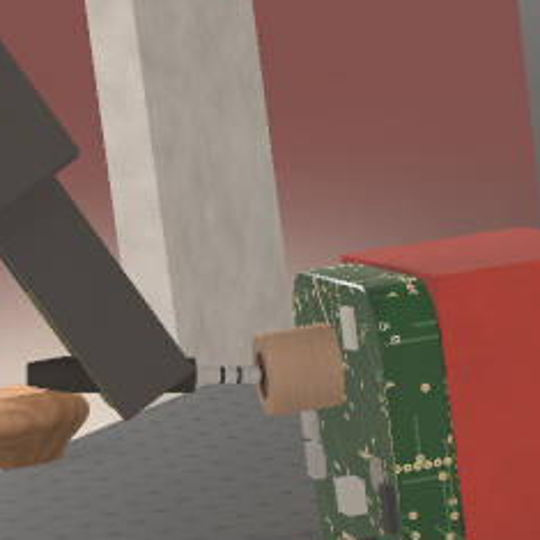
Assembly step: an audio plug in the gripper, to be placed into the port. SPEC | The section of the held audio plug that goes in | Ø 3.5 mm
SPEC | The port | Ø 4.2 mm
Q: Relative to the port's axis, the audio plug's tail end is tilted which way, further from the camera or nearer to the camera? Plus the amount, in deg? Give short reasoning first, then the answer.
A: If it were straight, the audio plug would be seen about 79° from end-on
It's seen about 77° from end-on
Its tail end leans 79 - 77 = 2° nearer to the camera, so its tip points further from the camera
Final answer: 2° nearer
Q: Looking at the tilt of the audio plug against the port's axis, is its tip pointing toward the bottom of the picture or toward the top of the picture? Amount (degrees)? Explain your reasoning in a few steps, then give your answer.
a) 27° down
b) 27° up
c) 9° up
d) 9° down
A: Tip at x=260, y=375
30 mm back along its center line: x=116, y=374
If it were straight, that would be at x=117, y=398
The difference has a component of 23.3 px toward the top of the picture
At about 4.93 px/mm, that's 23.3 / 4.93 = 4.7 mm
Its tail end leans asin(4.7 / 30) = 9° that way, so its tip points toward the bottom of the picture
Final answer: d
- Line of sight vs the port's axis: 78°
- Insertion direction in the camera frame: [0.98, -0.16, 0.13]
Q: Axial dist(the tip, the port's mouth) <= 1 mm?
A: Yes
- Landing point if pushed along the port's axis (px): x=262, y=375
